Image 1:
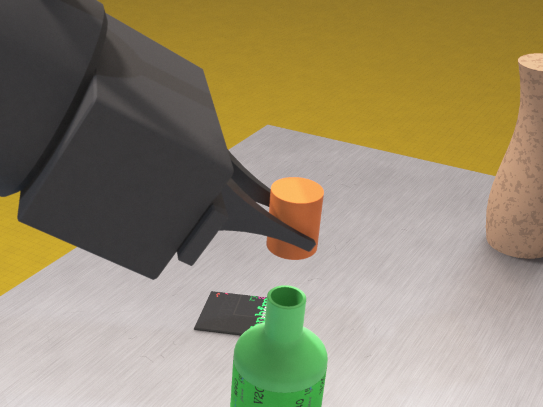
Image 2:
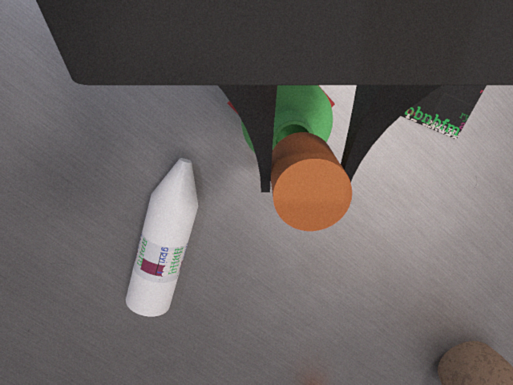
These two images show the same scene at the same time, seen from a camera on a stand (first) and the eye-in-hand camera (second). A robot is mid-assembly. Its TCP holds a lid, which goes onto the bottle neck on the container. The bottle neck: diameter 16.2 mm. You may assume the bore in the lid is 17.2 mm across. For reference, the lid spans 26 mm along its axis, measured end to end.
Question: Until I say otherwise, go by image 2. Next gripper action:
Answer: It's lined up and straight, so guide it straight on.
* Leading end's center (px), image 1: (291, 246)
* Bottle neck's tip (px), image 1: (286, 296)
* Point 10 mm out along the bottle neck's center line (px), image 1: (288, 276)
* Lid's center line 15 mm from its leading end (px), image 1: (295, 213)
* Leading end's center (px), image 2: (301, 163)
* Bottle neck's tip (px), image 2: (293, 141)
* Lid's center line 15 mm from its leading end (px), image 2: (307, 181)
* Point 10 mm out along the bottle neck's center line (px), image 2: (296, 149)
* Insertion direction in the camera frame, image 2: [-0.01, -0.39, 0.92]
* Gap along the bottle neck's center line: 25 mm
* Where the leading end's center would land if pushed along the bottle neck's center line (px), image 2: (293, 141)
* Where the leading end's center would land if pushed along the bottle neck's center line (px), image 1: (286, 296)
